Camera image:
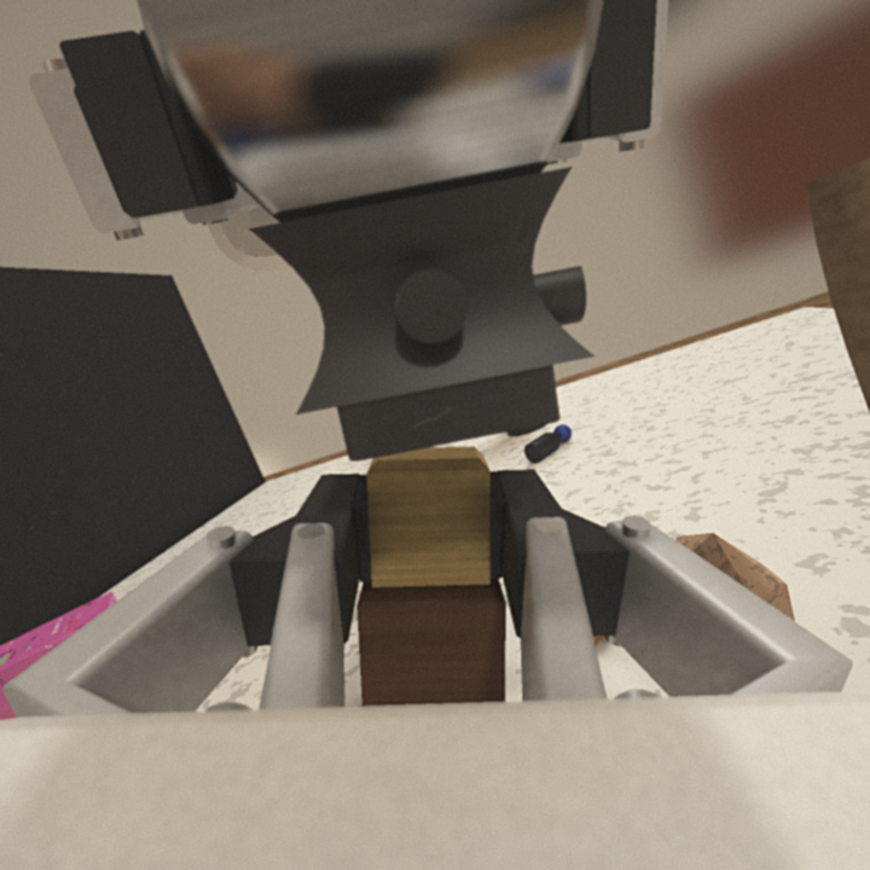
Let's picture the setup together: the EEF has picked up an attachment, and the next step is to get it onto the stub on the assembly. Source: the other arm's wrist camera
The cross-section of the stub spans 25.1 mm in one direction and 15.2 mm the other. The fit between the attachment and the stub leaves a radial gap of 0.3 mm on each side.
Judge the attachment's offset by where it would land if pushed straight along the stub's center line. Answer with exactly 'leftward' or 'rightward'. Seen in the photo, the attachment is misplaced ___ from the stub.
rightward

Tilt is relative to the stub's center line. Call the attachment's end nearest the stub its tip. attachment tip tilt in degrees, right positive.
10

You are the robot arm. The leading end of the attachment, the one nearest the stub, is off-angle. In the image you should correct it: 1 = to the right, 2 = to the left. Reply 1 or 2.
2

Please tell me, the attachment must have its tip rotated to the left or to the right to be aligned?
To the left.

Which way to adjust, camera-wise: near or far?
Far.

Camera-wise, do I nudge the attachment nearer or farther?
farther
